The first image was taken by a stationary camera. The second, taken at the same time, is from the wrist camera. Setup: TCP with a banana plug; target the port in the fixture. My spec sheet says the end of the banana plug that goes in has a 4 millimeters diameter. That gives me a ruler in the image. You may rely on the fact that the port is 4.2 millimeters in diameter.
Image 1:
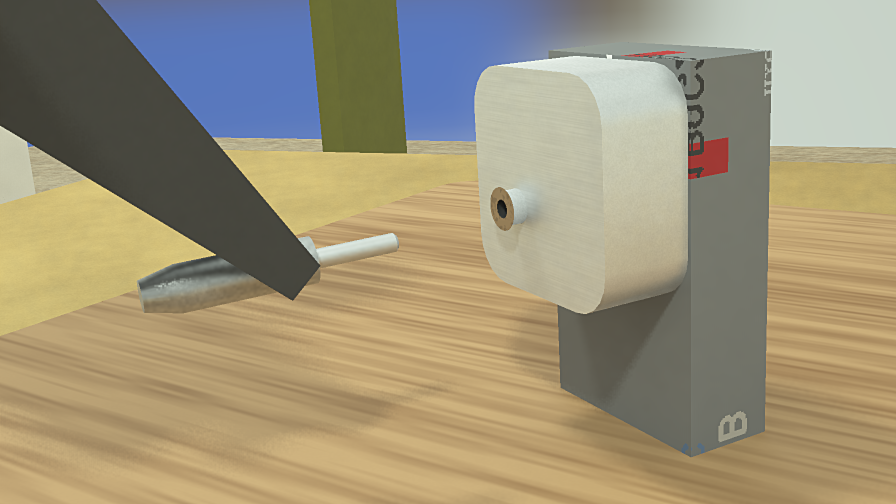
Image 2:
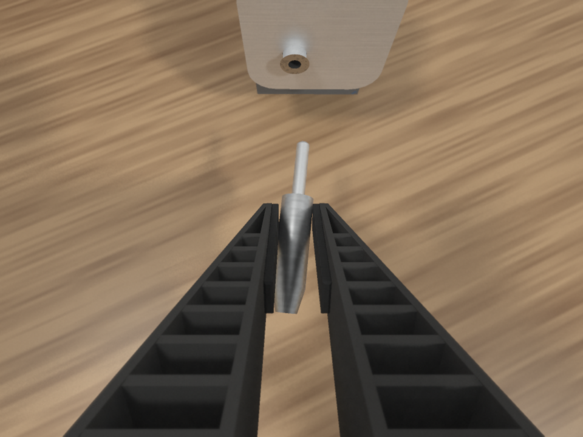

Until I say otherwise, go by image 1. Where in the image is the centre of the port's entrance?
(502, 208)
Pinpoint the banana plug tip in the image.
(396, 241)
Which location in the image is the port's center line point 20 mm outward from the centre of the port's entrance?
(421, 224)
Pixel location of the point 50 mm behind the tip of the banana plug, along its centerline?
(150, 294)
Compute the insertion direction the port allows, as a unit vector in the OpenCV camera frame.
[0.87, -0.18, 0.46]
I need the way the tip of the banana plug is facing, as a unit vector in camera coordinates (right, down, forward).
[0.91, -0.20, 0.36]
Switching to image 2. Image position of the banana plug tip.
(303, 143)
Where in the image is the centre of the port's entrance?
(294, 64)
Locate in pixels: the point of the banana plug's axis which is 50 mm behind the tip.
(286, 306)
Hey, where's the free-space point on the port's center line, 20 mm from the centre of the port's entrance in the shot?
(294, 118)
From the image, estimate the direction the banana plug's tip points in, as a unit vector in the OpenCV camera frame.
[0.10, -0.97, 0.22]
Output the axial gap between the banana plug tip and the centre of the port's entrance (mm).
27.4 mm
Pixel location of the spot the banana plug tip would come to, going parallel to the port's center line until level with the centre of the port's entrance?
(302, 68)
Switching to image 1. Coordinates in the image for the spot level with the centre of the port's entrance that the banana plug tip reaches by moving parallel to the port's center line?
(509, 219)
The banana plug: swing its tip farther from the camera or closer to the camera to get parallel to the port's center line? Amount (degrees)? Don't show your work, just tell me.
Farther, 6°
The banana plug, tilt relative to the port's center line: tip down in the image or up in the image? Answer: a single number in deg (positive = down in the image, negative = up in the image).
-1
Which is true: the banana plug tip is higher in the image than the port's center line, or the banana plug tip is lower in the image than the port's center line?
Lower
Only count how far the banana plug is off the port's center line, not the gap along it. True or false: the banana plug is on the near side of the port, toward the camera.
True
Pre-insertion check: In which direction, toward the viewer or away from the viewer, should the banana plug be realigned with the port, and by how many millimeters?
Away from the viewer, 2.1 mm
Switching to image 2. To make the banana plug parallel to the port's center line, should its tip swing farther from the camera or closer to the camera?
Farther
